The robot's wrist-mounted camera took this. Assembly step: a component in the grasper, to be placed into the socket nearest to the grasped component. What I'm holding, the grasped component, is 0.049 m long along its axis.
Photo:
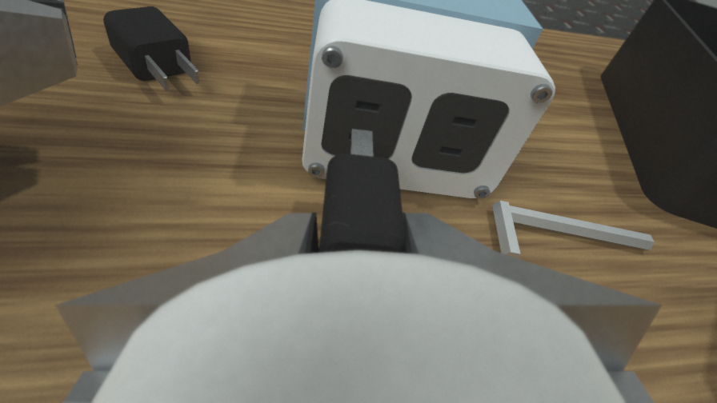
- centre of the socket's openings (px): (364, 123)
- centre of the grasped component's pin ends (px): (359, 147)
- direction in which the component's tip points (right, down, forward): [0.00, -0.69, 0.72]
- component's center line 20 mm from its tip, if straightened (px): (359, 192)
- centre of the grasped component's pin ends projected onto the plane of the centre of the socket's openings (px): (359, 132)
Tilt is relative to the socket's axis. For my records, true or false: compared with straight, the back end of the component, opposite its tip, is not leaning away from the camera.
True
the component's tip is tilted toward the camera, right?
no
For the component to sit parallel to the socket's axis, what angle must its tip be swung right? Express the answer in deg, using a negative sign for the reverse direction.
-0.3
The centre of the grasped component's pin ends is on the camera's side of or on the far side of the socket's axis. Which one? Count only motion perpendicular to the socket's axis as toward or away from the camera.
far side
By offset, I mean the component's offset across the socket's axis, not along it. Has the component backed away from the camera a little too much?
Yes
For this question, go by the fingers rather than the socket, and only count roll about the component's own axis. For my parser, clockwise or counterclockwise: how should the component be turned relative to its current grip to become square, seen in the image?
counterclockwise
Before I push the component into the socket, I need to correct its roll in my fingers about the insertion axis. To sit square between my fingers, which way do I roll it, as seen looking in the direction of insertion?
Counterclockwise
